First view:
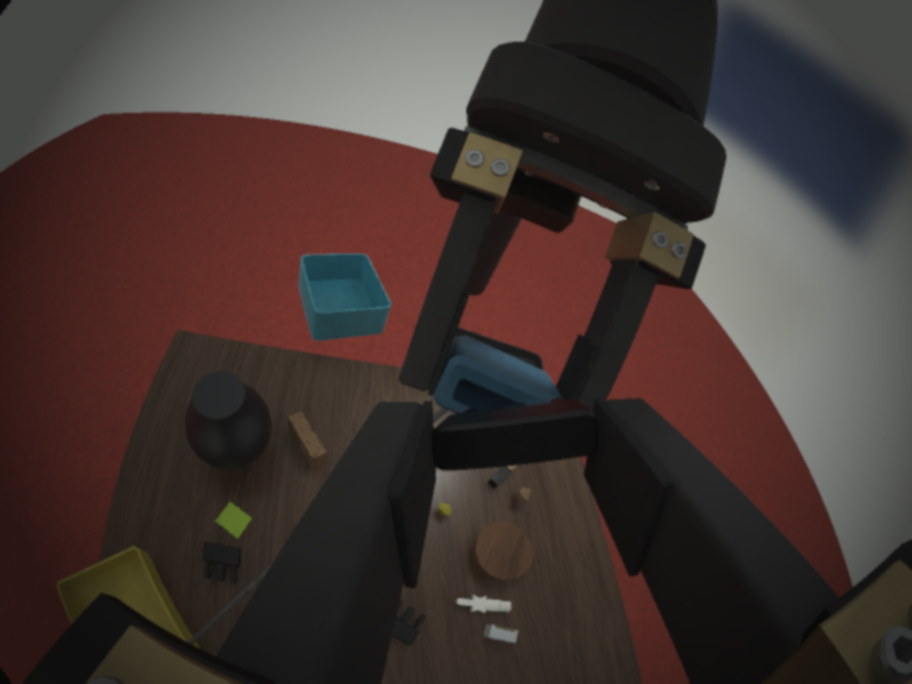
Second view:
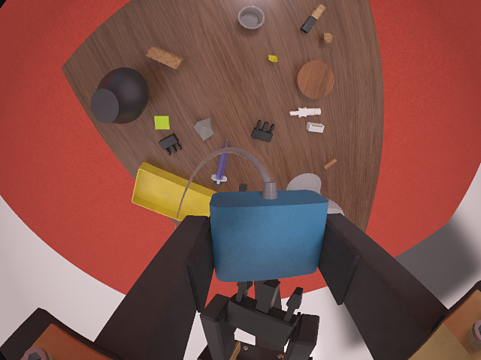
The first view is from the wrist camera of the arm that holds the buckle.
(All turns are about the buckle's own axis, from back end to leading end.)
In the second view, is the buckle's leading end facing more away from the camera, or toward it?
Toward
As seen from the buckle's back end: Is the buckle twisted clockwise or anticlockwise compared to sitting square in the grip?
Anticlockwise
